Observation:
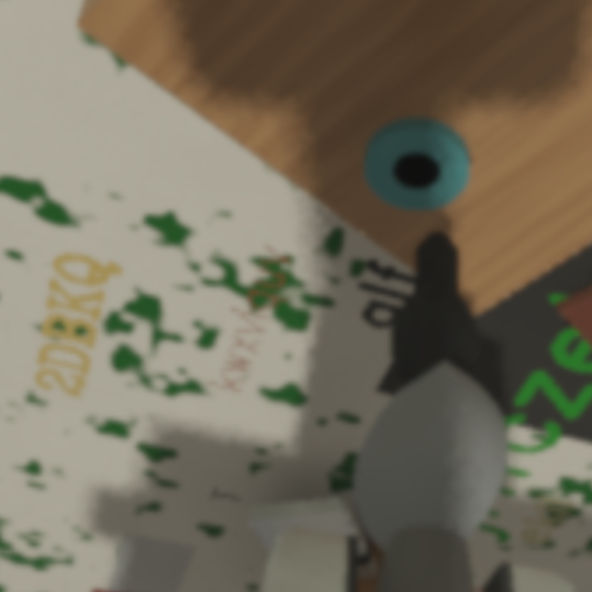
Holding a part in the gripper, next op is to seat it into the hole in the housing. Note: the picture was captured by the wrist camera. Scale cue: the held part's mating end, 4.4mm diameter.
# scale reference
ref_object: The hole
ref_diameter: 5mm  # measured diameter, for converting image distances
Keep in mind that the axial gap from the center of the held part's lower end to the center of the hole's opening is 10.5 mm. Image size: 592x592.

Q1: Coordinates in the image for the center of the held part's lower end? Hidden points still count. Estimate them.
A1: [437, 240]

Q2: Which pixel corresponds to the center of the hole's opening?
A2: [416, 171]

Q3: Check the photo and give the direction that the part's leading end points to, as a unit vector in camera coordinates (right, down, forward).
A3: [0.02, -0.79, 0.62]

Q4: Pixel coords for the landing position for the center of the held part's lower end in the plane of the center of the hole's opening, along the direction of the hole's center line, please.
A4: [439, 171]

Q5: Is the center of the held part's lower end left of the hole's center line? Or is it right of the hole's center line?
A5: right

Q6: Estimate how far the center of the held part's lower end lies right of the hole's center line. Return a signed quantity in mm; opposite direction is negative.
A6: 2.4

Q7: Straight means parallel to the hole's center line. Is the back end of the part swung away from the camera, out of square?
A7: No

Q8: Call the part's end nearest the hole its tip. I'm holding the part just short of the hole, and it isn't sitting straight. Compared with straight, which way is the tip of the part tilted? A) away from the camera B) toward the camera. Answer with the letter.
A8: A
